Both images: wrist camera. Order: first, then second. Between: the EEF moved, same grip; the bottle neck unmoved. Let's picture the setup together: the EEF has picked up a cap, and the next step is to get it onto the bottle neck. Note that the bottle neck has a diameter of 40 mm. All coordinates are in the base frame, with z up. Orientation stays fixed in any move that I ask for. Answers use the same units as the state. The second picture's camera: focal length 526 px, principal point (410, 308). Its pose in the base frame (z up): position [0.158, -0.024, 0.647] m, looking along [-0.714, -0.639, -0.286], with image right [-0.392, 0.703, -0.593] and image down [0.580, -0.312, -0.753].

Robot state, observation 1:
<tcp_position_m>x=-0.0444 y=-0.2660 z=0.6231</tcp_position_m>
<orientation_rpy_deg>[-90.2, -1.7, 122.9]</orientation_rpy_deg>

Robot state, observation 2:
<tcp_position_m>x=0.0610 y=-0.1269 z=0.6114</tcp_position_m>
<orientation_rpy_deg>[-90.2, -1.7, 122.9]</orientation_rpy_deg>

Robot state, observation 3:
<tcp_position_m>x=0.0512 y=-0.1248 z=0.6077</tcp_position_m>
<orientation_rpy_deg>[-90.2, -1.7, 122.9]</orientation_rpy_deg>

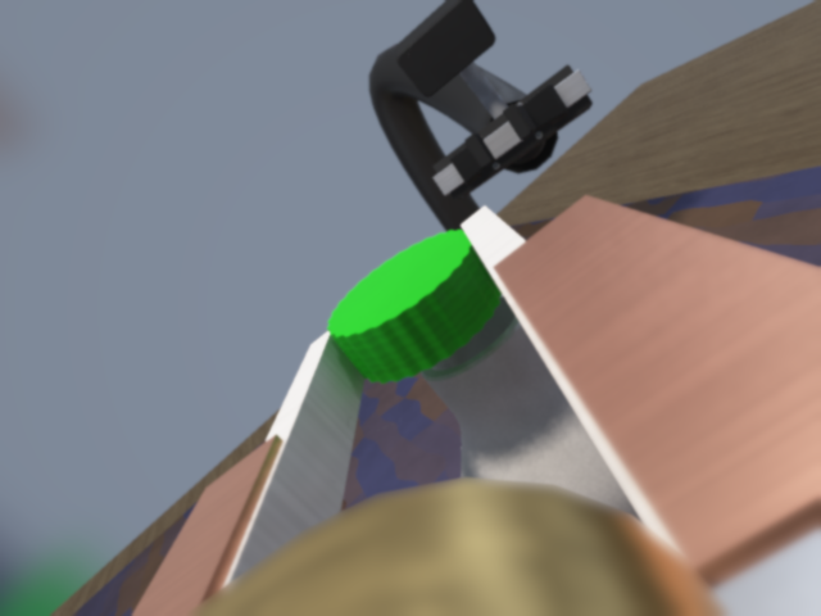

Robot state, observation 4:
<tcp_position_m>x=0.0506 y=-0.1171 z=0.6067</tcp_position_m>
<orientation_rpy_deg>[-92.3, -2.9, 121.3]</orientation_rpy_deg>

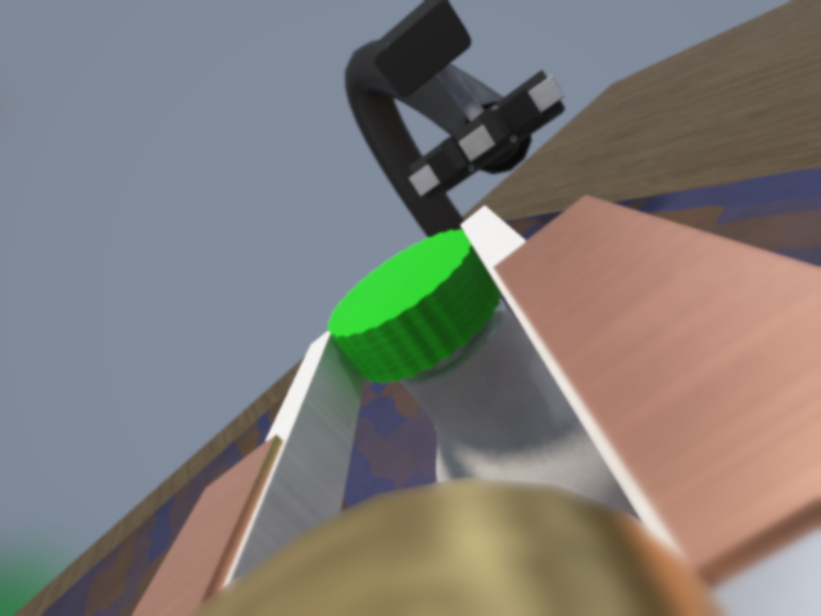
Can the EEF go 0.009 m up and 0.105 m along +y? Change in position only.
x=0.0000 y=0.1050 z=0.0090
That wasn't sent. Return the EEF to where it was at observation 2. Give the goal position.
x=0.0610 y=-0.1269 z=0.6114
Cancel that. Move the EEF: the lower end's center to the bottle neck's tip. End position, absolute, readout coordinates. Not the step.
x=0.0399 y=-0.1233 z=0.5953
